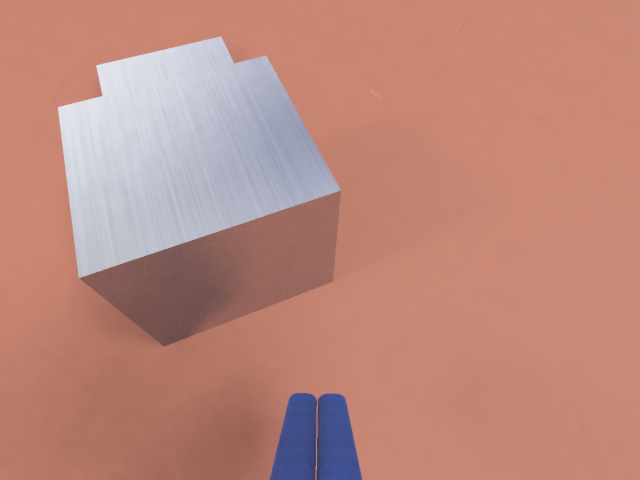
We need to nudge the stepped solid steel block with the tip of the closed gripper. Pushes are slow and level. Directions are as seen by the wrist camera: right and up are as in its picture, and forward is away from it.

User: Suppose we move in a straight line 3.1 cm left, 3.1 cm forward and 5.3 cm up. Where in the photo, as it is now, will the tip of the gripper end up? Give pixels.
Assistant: (202, 174)

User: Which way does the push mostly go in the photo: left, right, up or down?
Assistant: up

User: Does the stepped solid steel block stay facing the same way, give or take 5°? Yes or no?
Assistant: Yes

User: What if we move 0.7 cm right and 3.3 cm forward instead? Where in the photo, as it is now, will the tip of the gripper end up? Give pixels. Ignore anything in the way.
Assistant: (341, 367)
